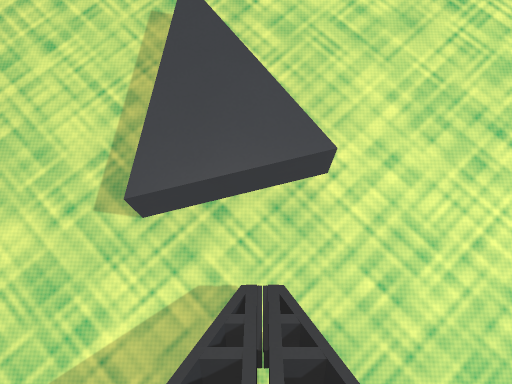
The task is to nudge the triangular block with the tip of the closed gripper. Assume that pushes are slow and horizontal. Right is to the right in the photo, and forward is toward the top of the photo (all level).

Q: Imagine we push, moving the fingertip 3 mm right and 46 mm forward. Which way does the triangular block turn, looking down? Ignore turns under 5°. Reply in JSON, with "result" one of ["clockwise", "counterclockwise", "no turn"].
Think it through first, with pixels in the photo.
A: The push goes from (262, 294) to (273, 125).
In the photo, it goes mostly up.
The center of mass is at (217, 115). Projected to the push's height, it's at (215, 108).
The push's line passes right of the center of mass.
Pushing up, right of the center of mass, turns it counterclockwise.
Answer: {"result": "counterclockwise"}
